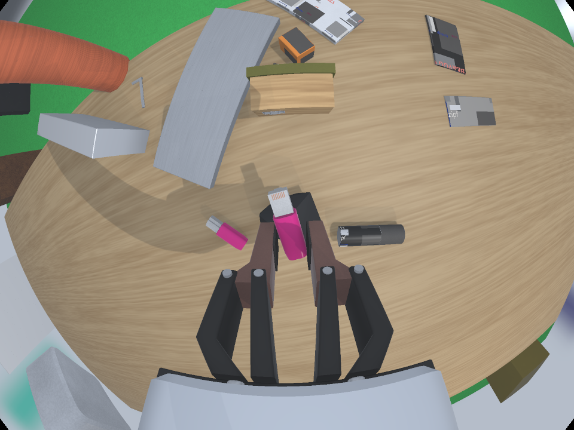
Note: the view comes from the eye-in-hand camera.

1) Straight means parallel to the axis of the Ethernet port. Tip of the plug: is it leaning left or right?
Left.
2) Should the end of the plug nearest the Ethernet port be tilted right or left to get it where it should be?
right
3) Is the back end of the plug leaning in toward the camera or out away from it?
away
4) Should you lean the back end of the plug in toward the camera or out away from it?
toward
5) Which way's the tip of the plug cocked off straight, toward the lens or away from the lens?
Toward
